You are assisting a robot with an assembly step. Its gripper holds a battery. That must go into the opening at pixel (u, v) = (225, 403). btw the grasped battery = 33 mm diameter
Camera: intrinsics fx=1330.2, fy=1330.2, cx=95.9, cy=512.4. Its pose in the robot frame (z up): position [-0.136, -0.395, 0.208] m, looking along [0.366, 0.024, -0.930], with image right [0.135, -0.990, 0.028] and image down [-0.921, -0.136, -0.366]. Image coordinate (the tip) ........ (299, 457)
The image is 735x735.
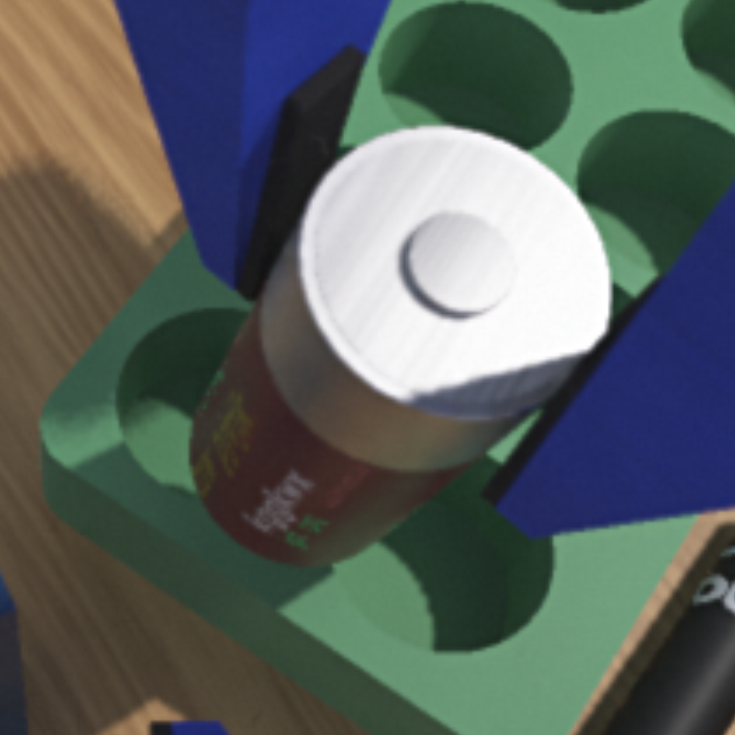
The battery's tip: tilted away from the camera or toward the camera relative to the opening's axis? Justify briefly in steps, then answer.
Tip at (299, 457)
50 mm back along its center line: (419, 312)
If it were straight, that would be at (376, 275)
The difference has a component of 20.4 px toward the camera
At about 7.73 px/mm, that's 20.4 / 7.73 = 2.6 mm
Its top leans asin(2.6 / 50) = 3° that way, so its tip points away from the camera
Answer: away
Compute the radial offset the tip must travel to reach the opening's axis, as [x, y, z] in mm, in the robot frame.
[11.2, 11.1, 0.0]
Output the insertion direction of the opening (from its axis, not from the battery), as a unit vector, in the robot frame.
[0.00, 0.00, -1.00]
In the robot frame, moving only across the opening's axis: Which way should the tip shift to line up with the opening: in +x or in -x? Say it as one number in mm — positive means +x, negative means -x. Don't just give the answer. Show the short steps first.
Move right ≈ -13.1 mm, along [-0.20, -0.98, 0.00]
Move away from the camera ≈ 8.7 mm, along [0.98, -0.20, 0.00]
x: -13.1 × -0.2 + 8.7 × 0.98 = 11.1 mm
Answer: 11.1
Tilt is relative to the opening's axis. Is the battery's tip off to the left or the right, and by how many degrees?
The left, 7°
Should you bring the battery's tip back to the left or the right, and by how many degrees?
The right, 7°
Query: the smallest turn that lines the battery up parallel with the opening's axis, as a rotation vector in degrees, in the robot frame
[-6, 4, 0]
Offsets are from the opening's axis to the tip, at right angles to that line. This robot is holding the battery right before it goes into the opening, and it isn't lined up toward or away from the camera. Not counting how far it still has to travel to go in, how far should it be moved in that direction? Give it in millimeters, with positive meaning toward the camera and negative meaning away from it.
-8.7 mm
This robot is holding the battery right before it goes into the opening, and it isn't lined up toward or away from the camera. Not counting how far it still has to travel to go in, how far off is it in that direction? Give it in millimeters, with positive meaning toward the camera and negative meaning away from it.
+8.7 mm
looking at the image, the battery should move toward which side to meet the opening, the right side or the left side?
the left side
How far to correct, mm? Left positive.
13.1 mm
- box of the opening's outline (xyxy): [116, 307, 333, 504]
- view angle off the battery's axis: 24 deg
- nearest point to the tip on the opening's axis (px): (231, 379)
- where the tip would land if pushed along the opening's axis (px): (290, 478)
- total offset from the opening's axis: 15.8 mm
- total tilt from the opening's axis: 7 deg
